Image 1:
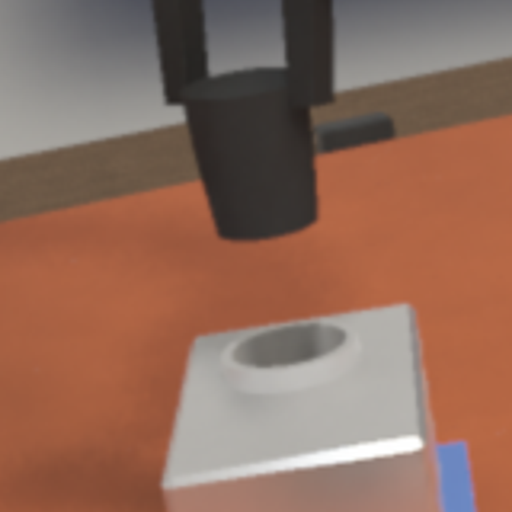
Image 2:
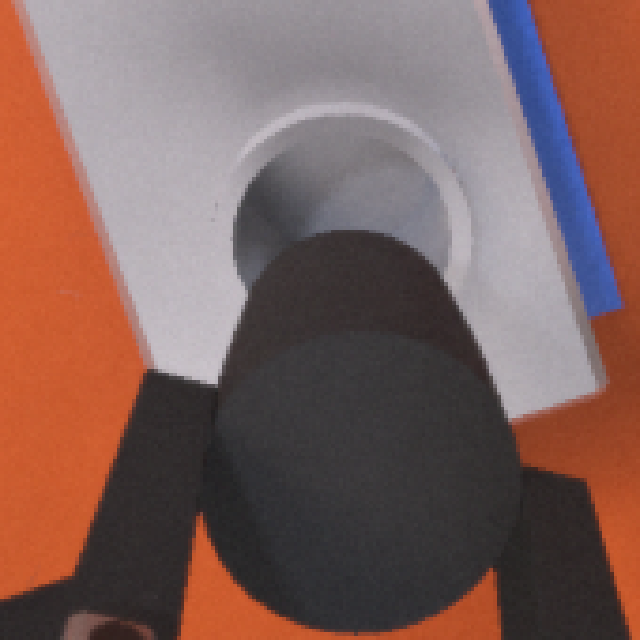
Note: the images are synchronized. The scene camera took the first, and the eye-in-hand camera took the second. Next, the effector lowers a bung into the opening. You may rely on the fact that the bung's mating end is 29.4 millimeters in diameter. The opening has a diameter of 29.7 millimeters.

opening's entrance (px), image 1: [289, 345]
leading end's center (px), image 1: [268, 224]
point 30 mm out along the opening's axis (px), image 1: [269, 235]
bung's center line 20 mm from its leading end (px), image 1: [254, 149]
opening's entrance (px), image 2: [342, 240]
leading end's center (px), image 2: [349, 334]
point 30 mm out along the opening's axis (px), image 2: [348, 325]
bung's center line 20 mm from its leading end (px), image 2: [354, 407]
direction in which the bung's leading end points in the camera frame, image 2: [-0.05, -0.15, 0.99]
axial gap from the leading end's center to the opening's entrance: 33 mm
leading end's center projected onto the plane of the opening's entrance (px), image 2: [342, 239]
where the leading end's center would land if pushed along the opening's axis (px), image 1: [289, 345]
